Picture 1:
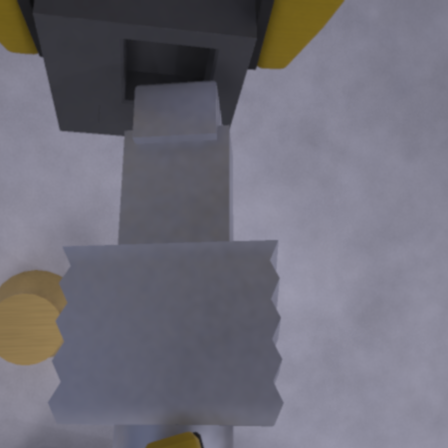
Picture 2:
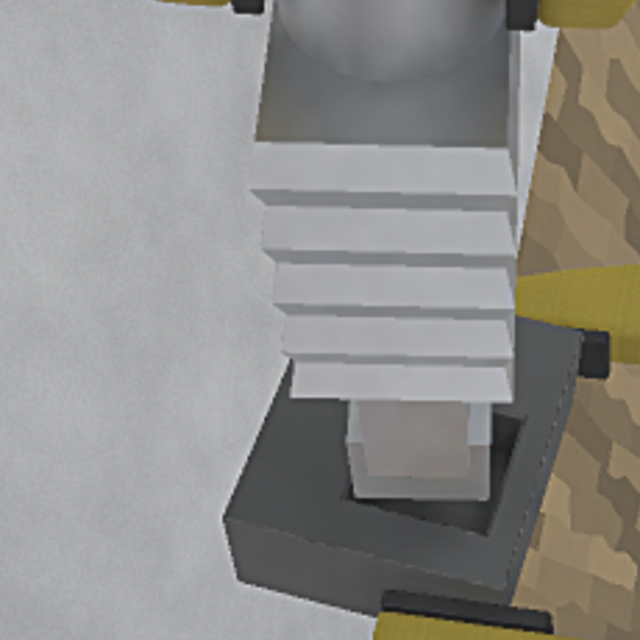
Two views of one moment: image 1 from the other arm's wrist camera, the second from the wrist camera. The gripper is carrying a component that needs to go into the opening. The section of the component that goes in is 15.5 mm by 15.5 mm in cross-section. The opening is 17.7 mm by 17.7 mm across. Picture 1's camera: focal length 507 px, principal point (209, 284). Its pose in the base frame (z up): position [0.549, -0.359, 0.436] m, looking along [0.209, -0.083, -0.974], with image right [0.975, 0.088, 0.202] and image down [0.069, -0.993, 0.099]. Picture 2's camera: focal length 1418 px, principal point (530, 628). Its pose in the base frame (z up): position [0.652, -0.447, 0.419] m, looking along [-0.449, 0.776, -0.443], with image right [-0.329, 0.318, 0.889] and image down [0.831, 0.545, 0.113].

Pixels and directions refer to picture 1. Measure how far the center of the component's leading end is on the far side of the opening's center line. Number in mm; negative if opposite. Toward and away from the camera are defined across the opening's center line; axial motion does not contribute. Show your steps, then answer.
Picture 1: tip at (182, 106), opening at (167, 78)
Picture 2: tip at (425, 446), opening at (436, 456)
Let g be the gap along the axis, d the offset away from picture 1's camera, and s the offset to the right in picture 1
s ≈ 3.2 mm
In picture 1 it looks 5.2 mm out along the axis: 0.76 g + 0.65 d - 0.01 s = 5.2
In picture 2 it looks -1.3 mm across the axis (right is positive): -0.98 d - 0.22 s = -1.3
Solving: g = 6.4 mm, d = 0.6 mm
Answer: 0.6
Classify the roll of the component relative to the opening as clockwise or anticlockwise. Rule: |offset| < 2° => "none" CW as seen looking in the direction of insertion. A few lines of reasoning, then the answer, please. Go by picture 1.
Across its tip, its midline runs from (146, 108) to (217, 104)
Matched to the opening, that would run from (145, 103) to (217, 110)
So it's rolled about 14° anticlockwise
Answer: Anticlockwise
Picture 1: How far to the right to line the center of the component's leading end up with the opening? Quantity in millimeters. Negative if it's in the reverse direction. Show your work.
Tip at (182, 106), opening at (167, 78)
Gap along the axis ≈ 6.3 mm
Pushed straight in, it lands at (182, 81)
Its miss has a component of 15.3 px to the right
Scale that way ≈ 4.84 px/mm
Offset = 15.3 / 4.84 = 3.2 mm
Answer: -3.2
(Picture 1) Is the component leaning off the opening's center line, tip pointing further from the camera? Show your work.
If it were straight, the component would be seen about 52° from end-on
It's seen about 55° from end-on
Its back end leans 55 - 52 = 3° further from the camera, so its tip points nearer to the camera
Answer: No
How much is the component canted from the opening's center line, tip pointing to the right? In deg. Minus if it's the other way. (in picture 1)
0
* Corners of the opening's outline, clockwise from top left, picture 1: (123, 40), (216, 50), (204, 109), (124, 102)
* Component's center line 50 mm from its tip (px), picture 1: (175, 350)
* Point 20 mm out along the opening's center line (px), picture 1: (164, 162)
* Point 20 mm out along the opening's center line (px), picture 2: (436, 355)
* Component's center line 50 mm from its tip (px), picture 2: (402, 117)
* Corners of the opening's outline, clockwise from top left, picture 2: (388, 383), (523, 417), (485, 532), (345, 496)
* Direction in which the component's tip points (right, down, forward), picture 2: [-0.03, 0.46, 0.88]
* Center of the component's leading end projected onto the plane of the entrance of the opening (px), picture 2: (425, 475)
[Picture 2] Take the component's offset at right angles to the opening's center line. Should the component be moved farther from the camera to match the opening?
Yes
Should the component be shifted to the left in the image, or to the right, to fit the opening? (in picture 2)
It should be shifted to the right.
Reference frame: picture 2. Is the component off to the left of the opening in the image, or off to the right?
It's off to the left.
